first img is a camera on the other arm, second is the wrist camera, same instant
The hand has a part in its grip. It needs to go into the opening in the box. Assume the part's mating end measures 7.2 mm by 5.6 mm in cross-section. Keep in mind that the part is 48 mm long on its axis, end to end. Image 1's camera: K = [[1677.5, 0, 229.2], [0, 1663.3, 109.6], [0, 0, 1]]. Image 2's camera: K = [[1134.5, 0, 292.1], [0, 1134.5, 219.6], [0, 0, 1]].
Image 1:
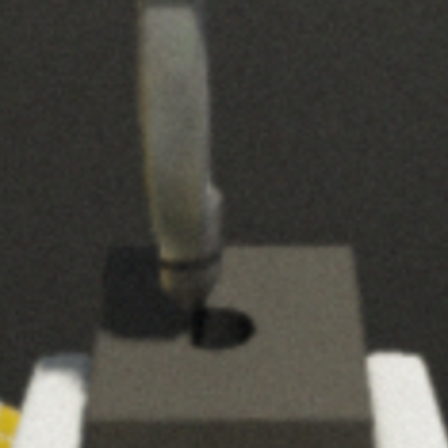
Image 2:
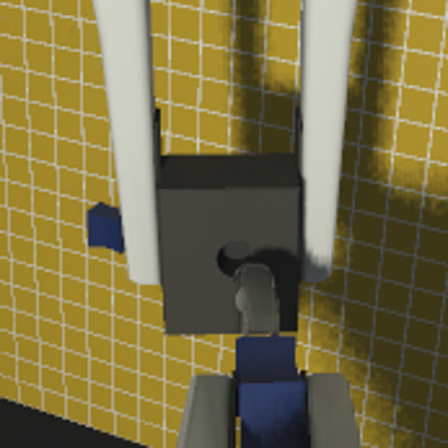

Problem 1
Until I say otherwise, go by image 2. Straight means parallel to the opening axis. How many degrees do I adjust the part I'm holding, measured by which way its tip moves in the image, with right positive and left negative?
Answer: 2.2°

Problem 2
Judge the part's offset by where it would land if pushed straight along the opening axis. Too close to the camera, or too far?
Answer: Too far.

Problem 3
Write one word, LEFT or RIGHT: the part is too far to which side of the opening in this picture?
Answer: RIGHT

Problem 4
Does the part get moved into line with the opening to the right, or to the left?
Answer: left

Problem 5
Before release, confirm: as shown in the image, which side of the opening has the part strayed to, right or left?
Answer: Right
